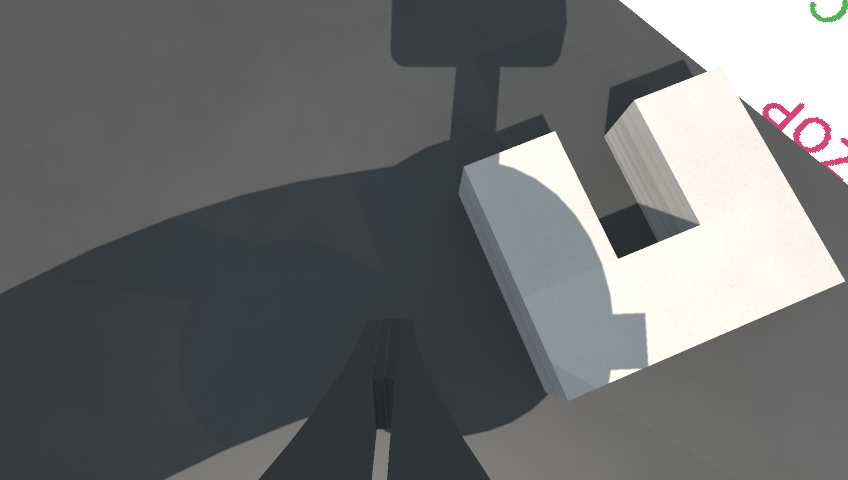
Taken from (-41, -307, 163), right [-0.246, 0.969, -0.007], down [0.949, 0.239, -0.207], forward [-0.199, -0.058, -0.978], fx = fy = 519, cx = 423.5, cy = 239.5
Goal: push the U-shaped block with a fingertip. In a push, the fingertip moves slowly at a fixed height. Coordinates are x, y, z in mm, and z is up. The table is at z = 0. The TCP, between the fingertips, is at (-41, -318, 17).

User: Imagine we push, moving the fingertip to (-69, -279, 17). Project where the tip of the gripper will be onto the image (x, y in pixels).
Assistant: (549, 277)

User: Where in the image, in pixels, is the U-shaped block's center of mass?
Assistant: (636, 242)

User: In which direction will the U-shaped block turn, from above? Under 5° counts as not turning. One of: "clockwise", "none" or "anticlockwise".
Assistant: none
